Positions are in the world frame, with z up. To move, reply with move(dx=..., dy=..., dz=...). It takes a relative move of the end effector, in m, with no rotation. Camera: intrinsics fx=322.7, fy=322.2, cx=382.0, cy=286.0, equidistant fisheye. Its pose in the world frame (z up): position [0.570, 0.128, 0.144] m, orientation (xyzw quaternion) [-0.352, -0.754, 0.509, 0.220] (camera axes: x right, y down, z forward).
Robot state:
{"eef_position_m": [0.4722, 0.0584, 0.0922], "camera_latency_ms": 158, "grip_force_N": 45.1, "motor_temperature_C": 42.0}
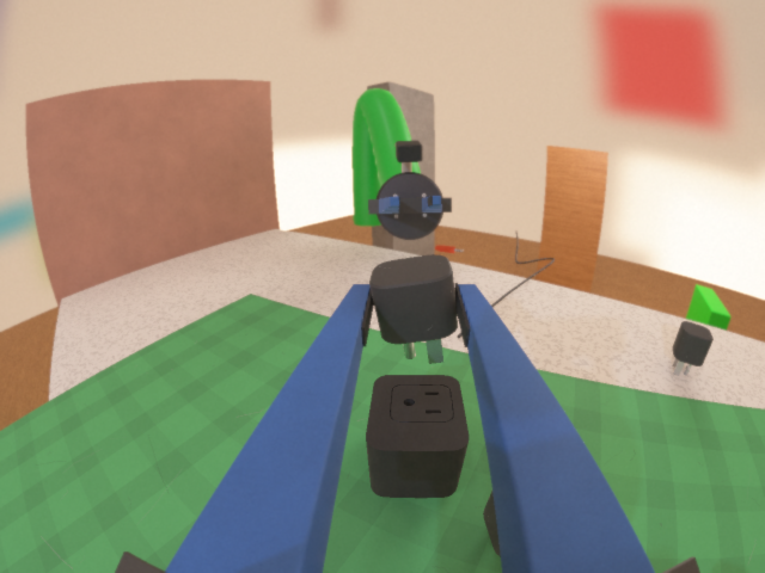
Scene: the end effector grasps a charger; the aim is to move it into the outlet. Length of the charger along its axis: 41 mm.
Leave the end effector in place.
move(dx=0.0000, dy=0.0000, dz=0.0000)
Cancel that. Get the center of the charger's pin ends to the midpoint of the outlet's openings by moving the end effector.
move(dx=0.0044, dy=0.0031, dz=-0.0235)
